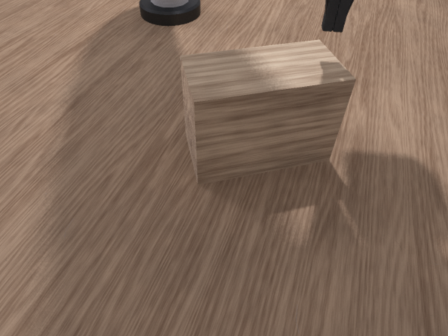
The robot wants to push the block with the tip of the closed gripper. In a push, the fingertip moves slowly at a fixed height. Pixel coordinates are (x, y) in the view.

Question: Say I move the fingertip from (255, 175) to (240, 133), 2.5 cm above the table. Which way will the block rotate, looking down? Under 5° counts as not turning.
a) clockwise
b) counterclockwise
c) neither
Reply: a
